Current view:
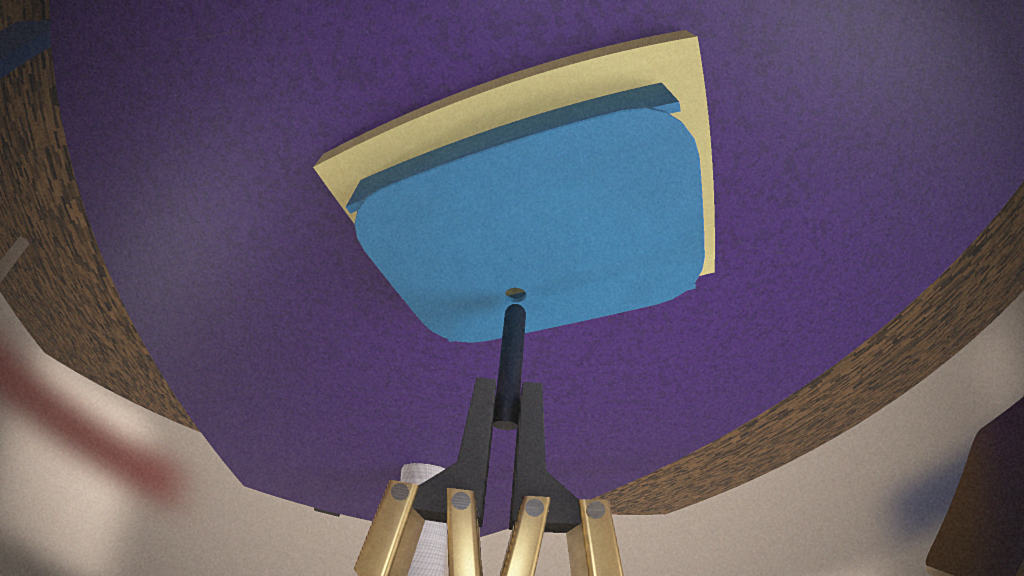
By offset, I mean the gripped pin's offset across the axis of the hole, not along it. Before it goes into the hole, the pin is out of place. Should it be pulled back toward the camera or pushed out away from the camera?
Pulled back
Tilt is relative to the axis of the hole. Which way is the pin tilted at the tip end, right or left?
Right
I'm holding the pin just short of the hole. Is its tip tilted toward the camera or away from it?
Toward the camera.
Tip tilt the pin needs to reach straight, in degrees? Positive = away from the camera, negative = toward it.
+2°
